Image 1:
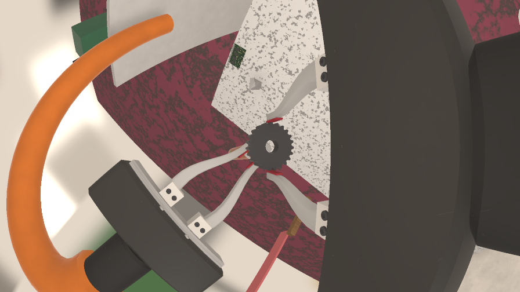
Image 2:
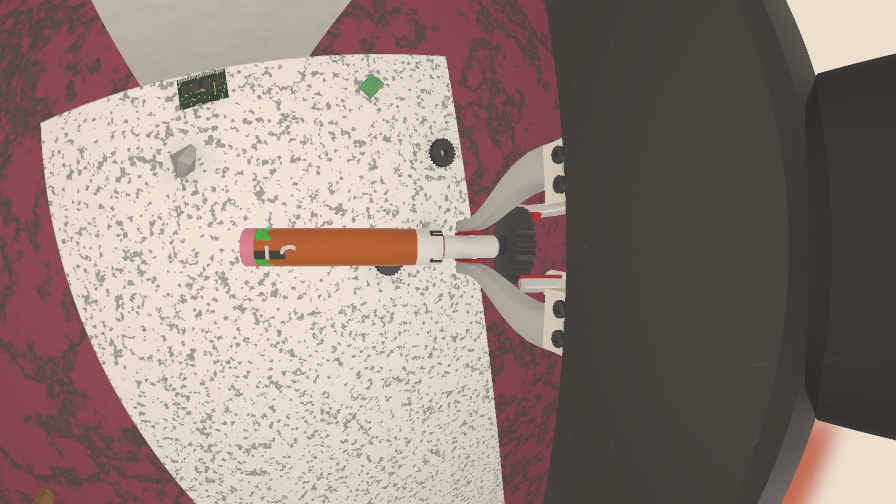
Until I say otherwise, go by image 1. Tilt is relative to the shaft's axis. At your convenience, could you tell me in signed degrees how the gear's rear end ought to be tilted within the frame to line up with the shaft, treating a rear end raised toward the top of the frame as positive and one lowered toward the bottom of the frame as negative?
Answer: +4°
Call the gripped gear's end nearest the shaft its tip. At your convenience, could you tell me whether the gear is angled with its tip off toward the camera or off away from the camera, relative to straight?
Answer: Away
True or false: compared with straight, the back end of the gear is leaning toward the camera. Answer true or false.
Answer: true
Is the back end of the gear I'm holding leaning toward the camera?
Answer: Yes.
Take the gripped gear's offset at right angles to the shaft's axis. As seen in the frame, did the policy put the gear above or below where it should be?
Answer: Above
